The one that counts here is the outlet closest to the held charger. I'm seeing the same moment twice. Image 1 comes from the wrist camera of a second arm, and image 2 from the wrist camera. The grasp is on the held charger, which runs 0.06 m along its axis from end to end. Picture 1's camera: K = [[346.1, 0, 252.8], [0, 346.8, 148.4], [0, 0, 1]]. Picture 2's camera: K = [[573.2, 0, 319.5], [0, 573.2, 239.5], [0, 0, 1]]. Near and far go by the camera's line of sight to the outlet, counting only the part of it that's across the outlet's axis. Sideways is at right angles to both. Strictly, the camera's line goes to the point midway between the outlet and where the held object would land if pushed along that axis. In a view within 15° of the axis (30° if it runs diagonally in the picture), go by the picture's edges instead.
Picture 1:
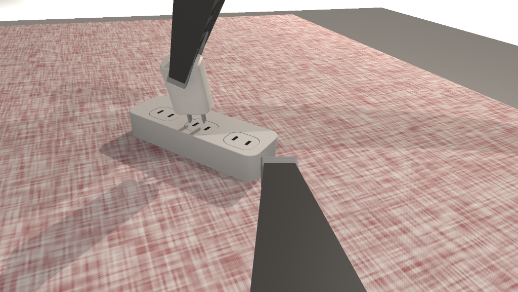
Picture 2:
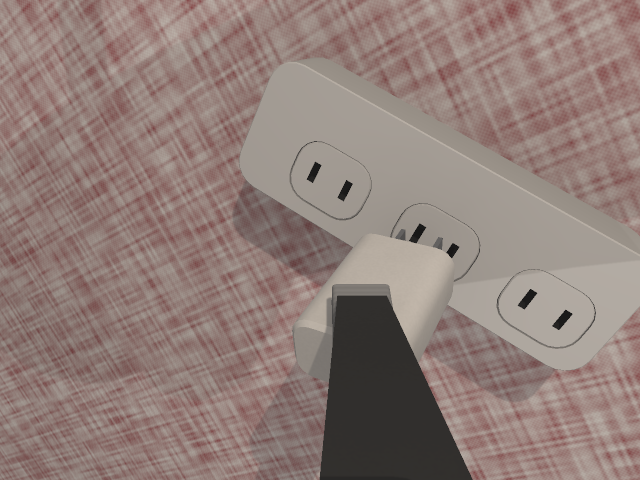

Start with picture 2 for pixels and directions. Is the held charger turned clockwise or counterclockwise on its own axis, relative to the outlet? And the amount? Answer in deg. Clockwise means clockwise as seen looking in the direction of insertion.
counterclockwise, 23°
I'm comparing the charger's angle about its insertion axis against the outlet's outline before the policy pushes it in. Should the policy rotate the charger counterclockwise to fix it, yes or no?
No.
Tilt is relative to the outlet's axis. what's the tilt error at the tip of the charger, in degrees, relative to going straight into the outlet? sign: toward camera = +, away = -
+15°
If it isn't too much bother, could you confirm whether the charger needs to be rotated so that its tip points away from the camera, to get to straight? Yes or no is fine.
Yes
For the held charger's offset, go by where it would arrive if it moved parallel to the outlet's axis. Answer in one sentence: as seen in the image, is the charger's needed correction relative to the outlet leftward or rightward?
Its needed correction is rightward.
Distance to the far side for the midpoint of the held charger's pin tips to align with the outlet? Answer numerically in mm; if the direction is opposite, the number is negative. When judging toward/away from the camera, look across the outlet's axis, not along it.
1
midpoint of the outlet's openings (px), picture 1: [201, 126]
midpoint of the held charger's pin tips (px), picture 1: [197, 121]
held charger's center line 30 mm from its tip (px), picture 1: [189, 93]
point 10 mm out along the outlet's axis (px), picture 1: [201, 116]
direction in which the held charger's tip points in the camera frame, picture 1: [0.10, 0.70, 0.70]
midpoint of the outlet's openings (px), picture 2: [433, 243]
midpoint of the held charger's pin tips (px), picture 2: [421, 240]
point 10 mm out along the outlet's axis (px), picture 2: [428, 254]
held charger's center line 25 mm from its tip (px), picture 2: [394, 284]
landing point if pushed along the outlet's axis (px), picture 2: [423, 236]
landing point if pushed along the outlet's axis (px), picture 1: [197, 124]
